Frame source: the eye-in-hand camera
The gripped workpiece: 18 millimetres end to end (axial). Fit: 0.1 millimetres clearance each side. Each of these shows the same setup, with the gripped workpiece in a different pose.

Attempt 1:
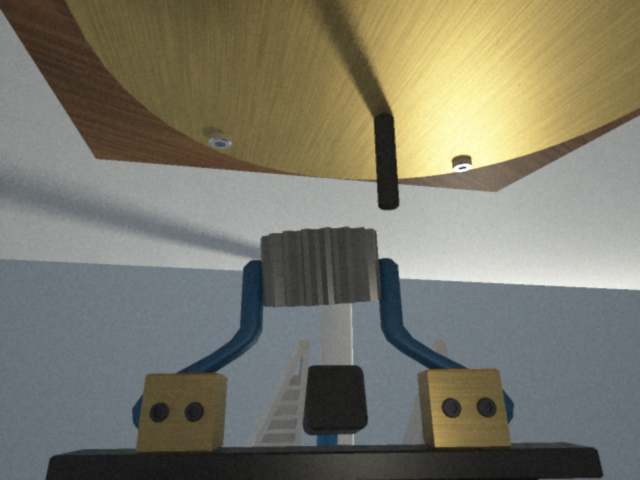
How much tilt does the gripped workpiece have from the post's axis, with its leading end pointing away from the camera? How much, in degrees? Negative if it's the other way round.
-8.3

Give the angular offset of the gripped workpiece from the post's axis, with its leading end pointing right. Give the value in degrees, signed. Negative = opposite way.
-2.1

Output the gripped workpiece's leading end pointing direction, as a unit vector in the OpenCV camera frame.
[-0.06, -0.99, 0.10]

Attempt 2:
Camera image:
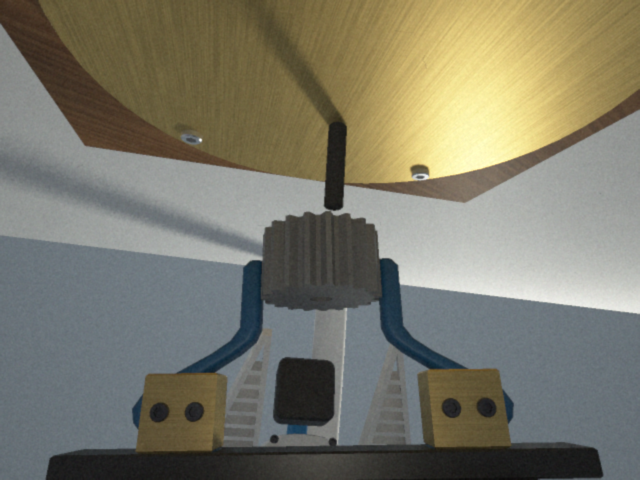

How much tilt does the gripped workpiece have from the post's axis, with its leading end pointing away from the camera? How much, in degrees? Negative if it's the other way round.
+7.1

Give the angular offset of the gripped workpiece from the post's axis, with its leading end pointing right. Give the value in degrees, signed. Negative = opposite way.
-4.2

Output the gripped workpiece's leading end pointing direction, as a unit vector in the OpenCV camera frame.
[-0.01, -0.93, 0.36]

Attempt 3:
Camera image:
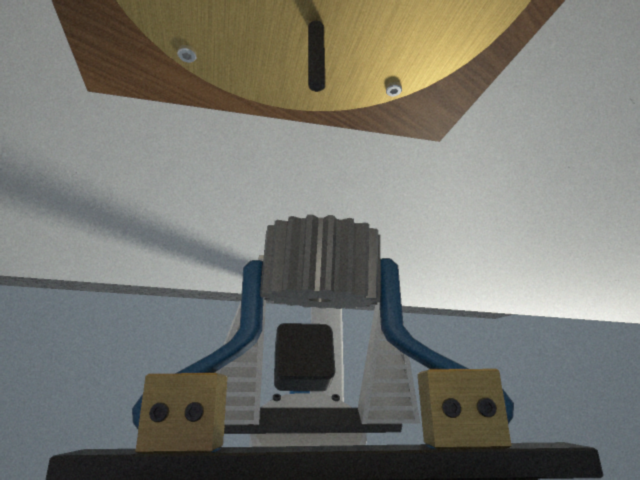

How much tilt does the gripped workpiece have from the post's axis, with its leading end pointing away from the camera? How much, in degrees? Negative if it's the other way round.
-3.8

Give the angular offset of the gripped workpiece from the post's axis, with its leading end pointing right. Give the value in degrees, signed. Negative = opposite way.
+3.8

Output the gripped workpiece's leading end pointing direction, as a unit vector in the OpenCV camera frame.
[0.05, -0.95, 0.30]

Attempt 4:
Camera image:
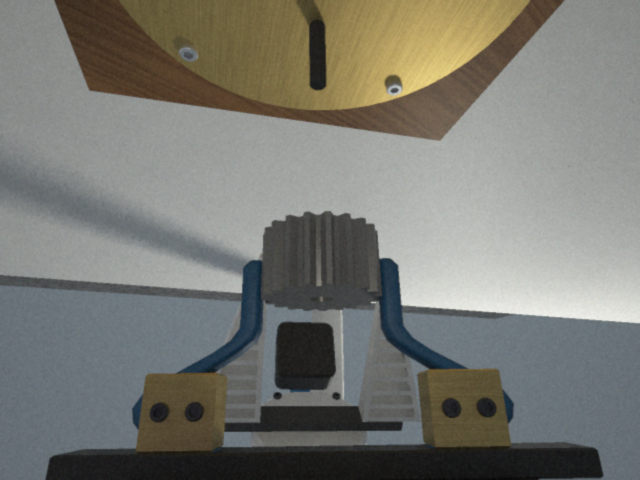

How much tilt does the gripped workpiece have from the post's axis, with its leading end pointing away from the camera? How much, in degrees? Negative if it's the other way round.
0.0

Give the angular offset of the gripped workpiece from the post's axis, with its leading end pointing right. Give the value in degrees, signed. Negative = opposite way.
0.0

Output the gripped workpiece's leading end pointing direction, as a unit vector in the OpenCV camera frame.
[-0.01, -0.93, 0.36]
